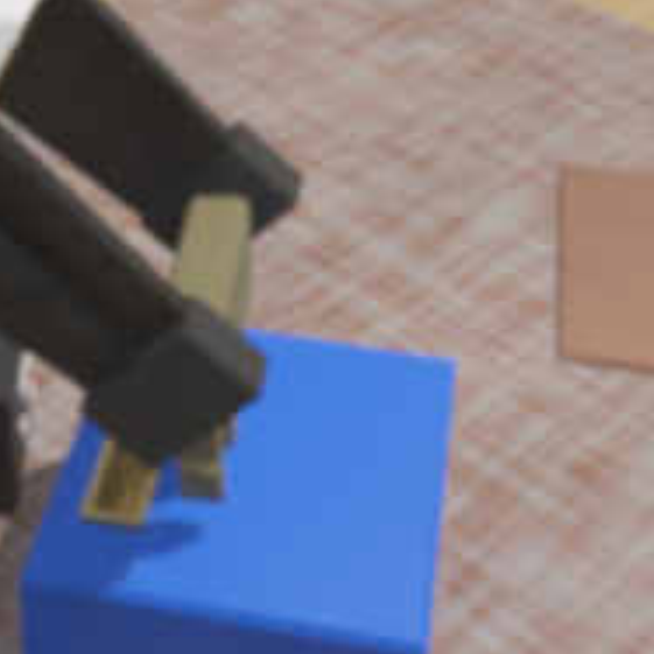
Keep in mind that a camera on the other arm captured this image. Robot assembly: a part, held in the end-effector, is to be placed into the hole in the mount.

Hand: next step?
Tilt the part's top 5° right, pivoting on its bottom. Roll it 2° clockwise, as seen from its top. Shift the part 14.8 mm left and 3.0 mm away from the camera. Then push it straight in.
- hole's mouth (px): (136, 442)
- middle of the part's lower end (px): (215, 435)
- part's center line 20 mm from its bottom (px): (209, 354)
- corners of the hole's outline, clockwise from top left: (137, 374), (178, 381), (135, 517), (90, 509)
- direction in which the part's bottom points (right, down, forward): [0.09, 0.79, 0.61]
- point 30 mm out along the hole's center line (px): (137, 318)
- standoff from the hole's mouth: 5.3 mm
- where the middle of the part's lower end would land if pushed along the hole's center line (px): (214, 456)
